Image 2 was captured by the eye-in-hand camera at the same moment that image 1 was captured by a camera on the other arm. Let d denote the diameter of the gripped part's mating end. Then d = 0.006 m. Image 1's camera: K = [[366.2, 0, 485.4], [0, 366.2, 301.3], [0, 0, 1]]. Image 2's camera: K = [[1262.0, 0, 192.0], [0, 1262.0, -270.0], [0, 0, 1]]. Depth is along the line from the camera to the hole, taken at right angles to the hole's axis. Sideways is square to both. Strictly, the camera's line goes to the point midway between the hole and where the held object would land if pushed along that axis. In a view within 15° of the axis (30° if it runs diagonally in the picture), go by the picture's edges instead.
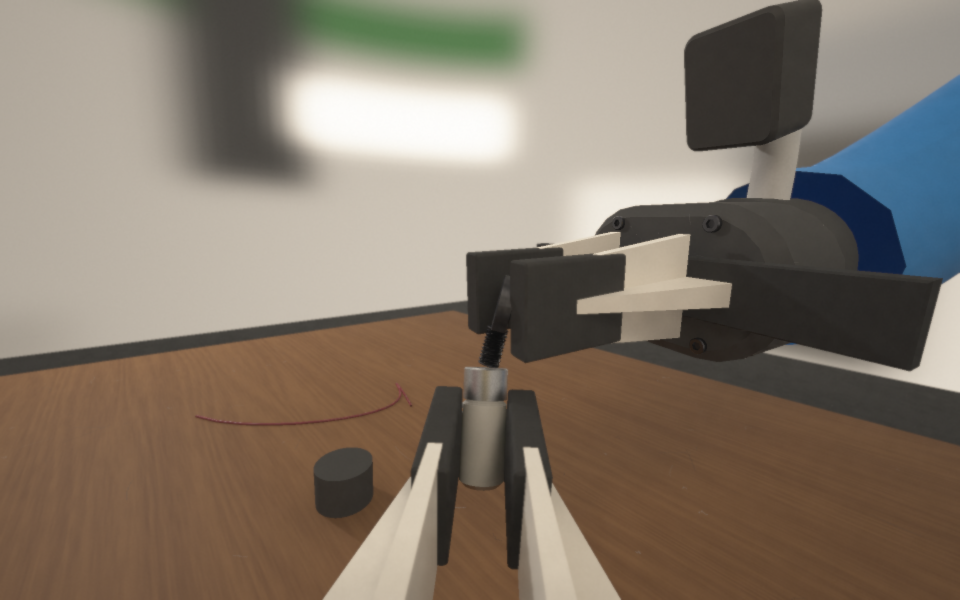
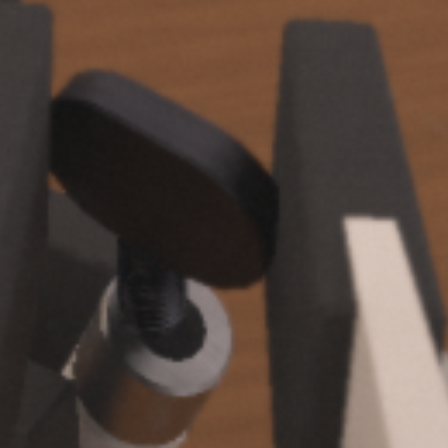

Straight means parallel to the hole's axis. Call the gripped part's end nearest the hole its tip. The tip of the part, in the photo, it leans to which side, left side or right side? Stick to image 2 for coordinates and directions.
right
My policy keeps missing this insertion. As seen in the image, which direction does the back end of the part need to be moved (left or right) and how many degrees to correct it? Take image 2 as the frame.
Right, 14 degrees
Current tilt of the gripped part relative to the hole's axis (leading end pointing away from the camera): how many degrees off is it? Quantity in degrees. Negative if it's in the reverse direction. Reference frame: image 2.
11
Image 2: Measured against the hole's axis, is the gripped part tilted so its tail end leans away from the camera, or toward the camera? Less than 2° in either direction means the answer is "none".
Toward
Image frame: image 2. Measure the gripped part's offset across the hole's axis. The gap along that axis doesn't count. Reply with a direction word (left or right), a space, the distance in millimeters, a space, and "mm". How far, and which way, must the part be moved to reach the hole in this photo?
right 2.1 mm
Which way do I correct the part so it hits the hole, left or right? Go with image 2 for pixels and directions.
right
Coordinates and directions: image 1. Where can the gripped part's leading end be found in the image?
(488, 364)
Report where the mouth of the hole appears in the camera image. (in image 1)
(486, 367)
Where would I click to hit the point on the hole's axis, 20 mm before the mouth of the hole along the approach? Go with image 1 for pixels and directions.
(489, 295)
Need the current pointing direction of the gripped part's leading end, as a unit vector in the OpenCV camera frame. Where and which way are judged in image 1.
[-0.25, 0.96, 0.08]
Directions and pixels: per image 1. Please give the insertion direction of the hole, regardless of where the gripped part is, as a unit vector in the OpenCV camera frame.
[-0.04, 0.99, -0.14]
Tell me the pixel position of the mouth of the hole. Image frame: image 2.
(169, 323)
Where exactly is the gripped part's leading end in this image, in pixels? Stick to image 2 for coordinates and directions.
(150, 305)
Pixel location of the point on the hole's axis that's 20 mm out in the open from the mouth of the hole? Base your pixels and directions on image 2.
(257, 171)
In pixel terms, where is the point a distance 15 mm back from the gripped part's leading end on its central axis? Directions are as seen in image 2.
(157, 195)
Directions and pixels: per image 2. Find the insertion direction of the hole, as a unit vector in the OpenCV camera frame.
[-0.34, 0.81, 0.48]
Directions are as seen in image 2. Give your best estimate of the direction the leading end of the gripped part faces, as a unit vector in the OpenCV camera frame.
[-0.05, 0.82, 0.57]
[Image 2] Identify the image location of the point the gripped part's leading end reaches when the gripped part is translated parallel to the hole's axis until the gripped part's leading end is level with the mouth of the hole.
(147, 312)
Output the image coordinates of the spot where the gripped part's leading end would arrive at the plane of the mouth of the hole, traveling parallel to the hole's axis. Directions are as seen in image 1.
(488, 368)
